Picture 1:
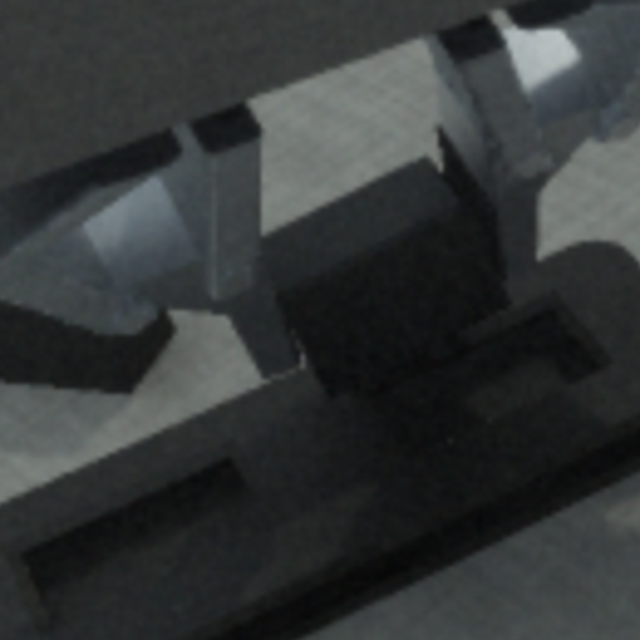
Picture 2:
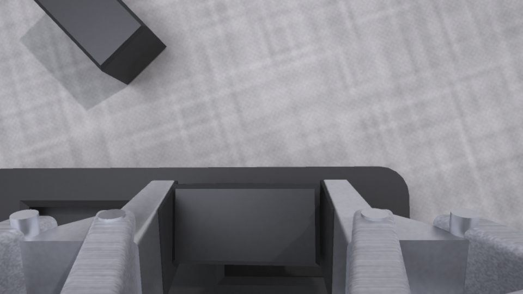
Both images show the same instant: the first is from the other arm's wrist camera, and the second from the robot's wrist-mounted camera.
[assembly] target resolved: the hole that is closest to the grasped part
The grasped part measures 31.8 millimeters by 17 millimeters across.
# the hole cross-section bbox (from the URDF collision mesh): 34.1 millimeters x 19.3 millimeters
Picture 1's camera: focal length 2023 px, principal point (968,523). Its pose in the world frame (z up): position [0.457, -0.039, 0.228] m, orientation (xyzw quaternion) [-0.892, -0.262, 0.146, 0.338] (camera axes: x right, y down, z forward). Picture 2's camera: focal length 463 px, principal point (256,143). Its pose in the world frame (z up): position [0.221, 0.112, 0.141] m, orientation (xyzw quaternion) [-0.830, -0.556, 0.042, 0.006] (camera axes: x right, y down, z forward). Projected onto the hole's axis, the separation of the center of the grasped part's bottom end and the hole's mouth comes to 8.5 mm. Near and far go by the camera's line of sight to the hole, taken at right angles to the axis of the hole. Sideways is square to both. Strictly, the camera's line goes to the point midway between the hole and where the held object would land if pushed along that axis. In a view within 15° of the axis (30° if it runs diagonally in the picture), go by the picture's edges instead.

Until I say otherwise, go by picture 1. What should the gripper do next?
Tilt the grasped part's rear end 4° to the right, pivoting on its leading end. Move the grasped part 8.6 mm to the right and 6.7 mm nearer to the camera. Then slide it straight in.

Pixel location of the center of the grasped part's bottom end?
(404,328)

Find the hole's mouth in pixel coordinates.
(479,374)

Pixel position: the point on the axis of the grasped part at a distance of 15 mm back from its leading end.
(370,257)

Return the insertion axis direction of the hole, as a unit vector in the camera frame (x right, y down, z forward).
[0.08, 0.68, 0.73]

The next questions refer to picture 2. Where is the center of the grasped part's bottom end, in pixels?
(257,215)

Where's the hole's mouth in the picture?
(285,242)

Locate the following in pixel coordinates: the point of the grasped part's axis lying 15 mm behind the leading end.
(248,221)

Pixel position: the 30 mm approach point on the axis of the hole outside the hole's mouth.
(284,265)

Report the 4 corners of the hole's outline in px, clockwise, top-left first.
(223,207), (347,207), (348,278), (223,277)

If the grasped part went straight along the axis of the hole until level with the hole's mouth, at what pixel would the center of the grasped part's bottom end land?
(258,212)

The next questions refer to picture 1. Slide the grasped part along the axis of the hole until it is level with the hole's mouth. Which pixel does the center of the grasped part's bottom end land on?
(419,367)

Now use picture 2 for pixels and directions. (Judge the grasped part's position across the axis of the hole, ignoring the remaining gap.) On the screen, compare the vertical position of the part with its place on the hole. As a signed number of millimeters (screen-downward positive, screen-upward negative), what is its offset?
-8.1 mm

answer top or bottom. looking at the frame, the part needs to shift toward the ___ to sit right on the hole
bottom
